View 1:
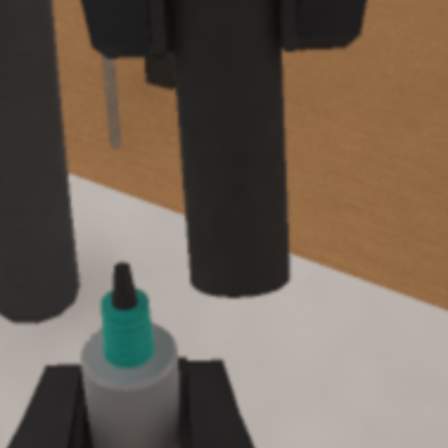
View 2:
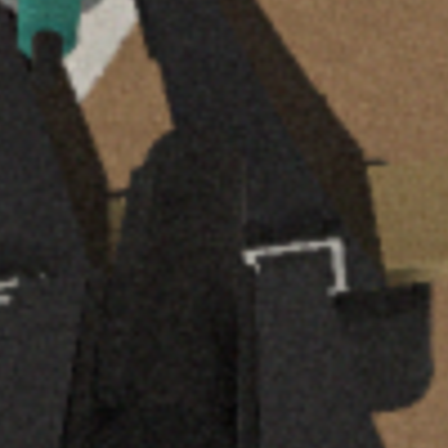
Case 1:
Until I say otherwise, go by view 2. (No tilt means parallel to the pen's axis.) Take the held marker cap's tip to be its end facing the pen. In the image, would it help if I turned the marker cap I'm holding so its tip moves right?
No

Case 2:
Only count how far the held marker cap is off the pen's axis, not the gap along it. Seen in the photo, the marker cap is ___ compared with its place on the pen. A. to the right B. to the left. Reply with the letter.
A

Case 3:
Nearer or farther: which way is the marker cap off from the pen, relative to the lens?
Farther

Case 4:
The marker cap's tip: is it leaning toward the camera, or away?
away
